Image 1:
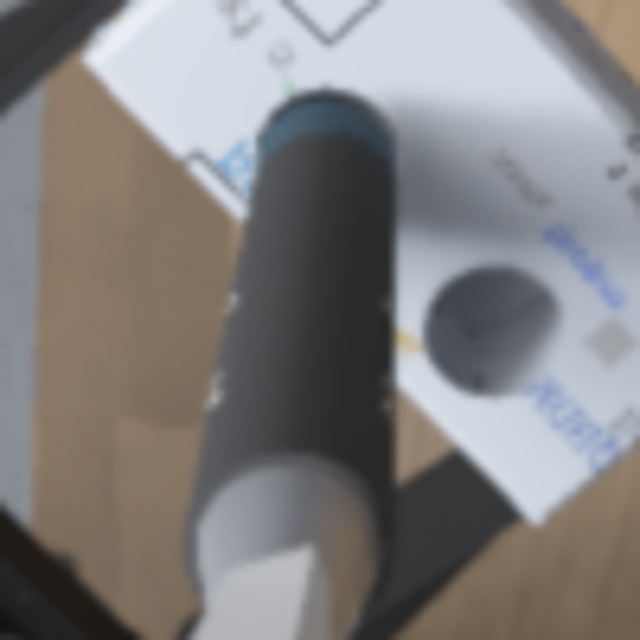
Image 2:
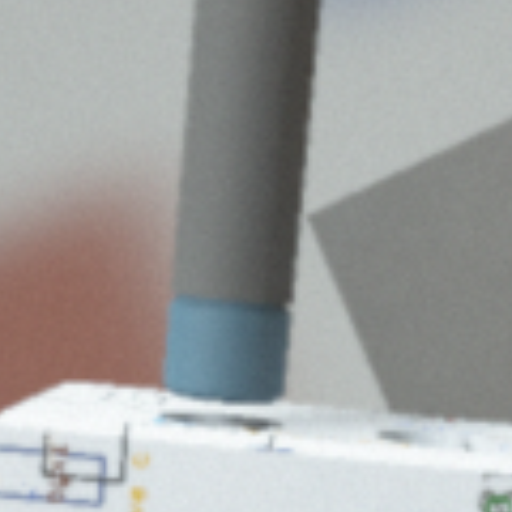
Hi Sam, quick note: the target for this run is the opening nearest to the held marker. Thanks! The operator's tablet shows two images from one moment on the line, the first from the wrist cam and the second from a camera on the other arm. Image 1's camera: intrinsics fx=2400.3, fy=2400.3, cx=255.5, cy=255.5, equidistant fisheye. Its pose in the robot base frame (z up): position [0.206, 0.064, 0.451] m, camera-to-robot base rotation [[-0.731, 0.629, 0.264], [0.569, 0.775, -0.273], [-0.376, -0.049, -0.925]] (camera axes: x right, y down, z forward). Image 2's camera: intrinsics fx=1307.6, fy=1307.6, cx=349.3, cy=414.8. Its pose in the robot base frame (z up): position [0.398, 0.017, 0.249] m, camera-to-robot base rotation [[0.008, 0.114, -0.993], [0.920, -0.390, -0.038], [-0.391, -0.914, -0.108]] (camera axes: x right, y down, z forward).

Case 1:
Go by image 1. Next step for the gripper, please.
It's lined up and straight, so slide it straight in.
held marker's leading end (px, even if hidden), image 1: (326, 165)
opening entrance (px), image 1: (327, 158)
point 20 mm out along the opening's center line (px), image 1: (320, 225)
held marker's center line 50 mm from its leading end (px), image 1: (307, 363)
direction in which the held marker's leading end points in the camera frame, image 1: [0.06, -0.33, 0.94]
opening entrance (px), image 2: (221, 420)
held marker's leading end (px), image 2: (223, 398)
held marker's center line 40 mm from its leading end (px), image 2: (256, 25)
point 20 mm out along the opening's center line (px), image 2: (237, 237)
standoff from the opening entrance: 2 mm
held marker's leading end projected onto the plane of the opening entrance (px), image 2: (221, 420)
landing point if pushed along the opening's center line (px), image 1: (327, 158)
